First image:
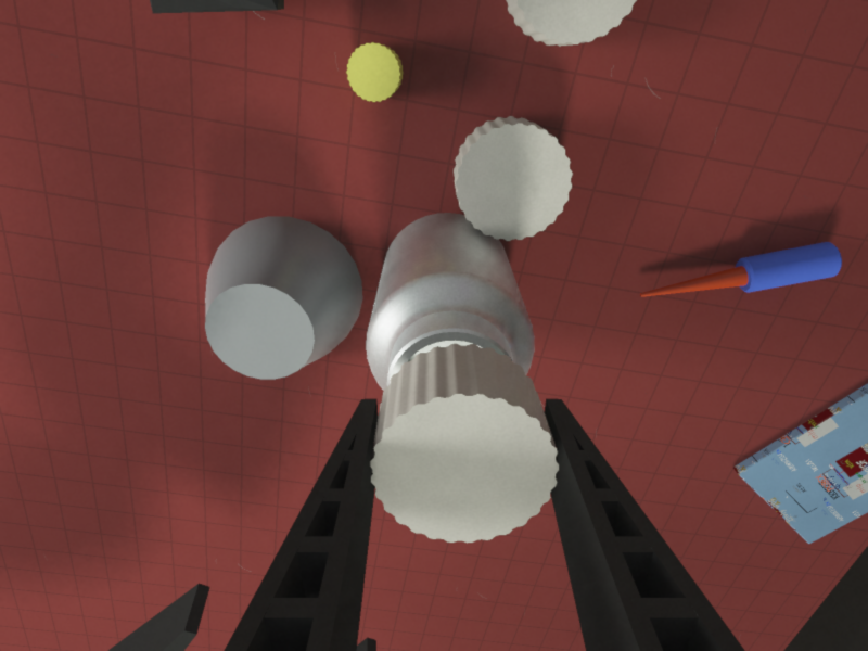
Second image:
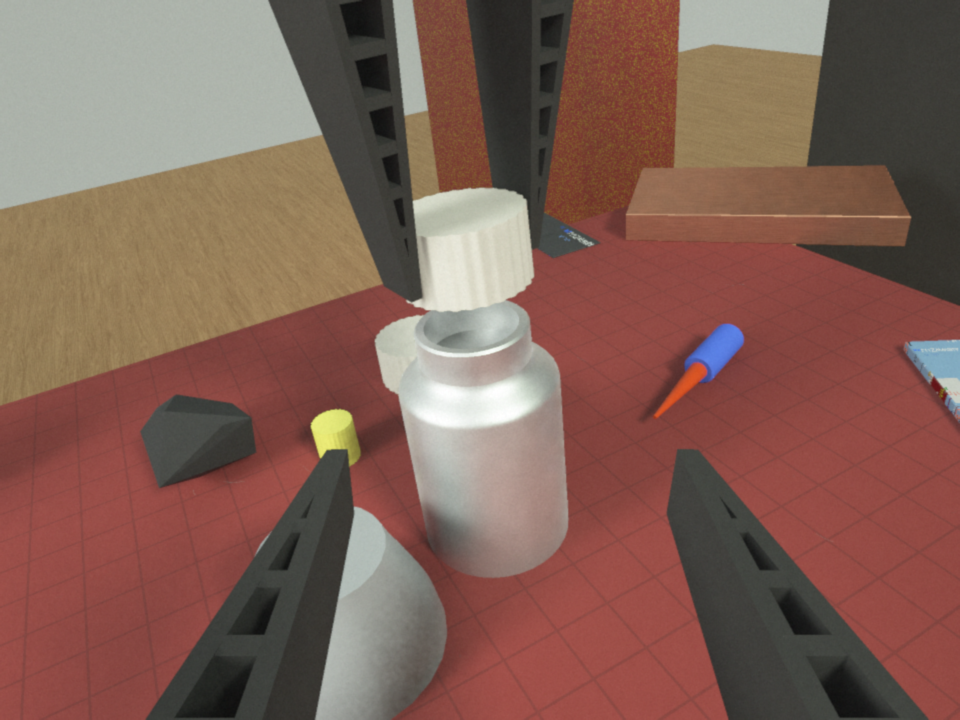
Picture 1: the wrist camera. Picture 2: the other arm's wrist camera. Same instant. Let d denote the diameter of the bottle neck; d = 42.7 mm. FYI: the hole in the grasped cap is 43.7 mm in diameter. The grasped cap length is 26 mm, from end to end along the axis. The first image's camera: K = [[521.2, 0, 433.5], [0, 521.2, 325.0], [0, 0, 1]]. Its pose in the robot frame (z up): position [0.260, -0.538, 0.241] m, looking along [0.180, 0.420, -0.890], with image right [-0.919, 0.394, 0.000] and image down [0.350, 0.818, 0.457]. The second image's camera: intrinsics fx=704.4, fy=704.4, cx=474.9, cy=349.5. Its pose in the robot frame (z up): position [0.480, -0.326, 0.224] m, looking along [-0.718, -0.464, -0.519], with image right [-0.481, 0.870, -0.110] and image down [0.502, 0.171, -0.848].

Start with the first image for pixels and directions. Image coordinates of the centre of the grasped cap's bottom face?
(459, 414)
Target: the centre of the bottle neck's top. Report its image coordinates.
(452, 387)
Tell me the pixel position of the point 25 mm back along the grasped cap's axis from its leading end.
(464, 471)
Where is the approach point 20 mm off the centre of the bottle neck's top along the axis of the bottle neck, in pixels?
(454, 426)
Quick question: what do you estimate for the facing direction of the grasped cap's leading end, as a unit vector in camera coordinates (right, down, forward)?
[0.00, -0.42, 0.91]
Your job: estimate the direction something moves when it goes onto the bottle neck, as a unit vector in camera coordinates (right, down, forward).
[0.00, -0.46, 0.89]
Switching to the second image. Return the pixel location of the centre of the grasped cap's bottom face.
(467, 280)
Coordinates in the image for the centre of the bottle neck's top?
(471, 323)
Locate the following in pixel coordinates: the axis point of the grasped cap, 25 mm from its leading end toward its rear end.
(456, 213)
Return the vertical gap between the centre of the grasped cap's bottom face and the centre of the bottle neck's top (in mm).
16.2 mm
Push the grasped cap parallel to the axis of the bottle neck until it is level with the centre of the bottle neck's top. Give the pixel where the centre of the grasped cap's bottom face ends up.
(472, 320)
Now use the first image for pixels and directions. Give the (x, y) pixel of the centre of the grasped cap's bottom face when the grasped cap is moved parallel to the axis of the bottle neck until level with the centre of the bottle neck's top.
(457, 384)
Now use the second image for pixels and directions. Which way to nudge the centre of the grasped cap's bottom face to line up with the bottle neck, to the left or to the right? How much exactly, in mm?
left, 0.6 mm
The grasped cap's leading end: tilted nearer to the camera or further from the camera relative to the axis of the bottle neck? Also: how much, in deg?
nearer, 2°
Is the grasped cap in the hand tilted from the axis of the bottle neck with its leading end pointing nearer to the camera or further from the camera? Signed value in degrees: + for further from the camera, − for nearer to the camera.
-2
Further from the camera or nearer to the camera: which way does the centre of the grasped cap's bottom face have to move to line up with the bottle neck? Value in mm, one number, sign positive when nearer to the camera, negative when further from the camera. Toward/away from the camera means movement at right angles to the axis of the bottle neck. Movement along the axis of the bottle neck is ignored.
2.0
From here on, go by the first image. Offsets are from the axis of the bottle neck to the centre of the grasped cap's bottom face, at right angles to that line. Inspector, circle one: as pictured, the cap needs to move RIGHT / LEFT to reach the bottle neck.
Left
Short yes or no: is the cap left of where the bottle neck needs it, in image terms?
No
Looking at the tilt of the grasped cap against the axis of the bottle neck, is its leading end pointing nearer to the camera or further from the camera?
further
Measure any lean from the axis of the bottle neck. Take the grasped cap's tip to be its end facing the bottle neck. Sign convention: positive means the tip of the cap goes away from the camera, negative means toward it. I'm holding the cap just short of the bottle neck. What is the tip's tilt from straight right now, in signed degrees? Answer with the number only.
2
